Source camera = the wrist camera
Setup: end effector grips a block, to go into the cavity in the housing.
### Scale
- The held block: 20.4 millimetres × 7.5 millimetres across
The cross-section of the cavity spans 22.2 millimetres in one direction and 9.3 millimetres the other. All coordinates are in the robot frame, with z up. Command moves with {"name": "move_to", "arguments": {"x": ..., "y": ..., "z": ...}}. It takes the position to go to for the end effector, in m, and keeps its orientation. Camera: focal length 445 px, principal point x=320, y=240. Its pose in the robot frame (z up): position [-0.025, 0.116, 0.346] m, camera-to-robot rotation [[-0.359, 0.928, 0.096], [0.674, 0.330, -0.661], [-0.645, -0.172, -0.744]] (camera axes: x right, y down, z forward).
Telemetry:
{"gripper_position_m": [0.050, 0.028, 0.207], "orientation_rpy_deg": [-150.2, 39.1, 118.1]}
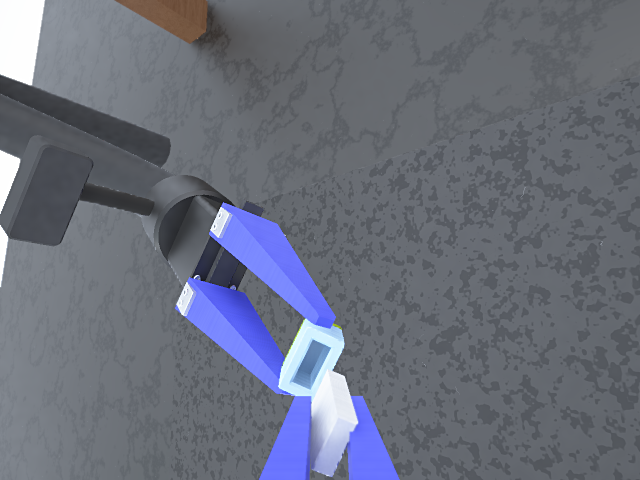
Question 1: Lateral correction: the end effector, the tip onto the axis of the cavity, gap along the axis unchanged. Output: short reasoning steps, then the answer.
Now at [0.050, 0.028, 0.207]
Move by [-0.001, -0.004, 0.004]
x: 0.050 - 0.001 = 0.049
y: 0.028 - 0.004 = 0.024
z: 0.207 + 0.004 = 0.211
Answer: {"name": "move_to", "arguments": {"x": 0.049, "y": 0.024, "z": 0.211}}

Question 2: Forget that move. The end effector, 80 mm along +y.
{"name": "move_to", "arguments": {"x": 0.050, "y": 0.108, "z": 0.207}}

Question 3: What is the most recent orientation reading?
[-150.2, 39.1, 118.1]
